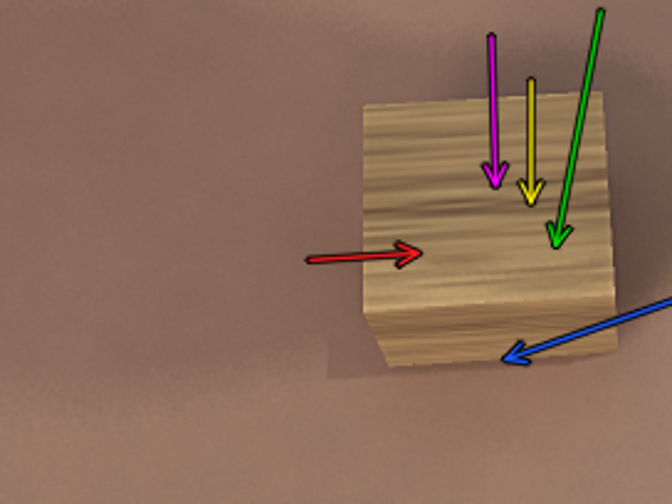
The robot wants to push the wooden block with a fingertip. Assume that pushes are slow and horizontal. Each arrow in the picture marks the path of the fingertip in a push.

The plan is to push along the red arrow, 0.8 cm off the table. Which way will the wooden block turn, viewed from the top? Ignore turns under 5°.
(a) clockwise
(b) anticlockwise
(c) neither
c
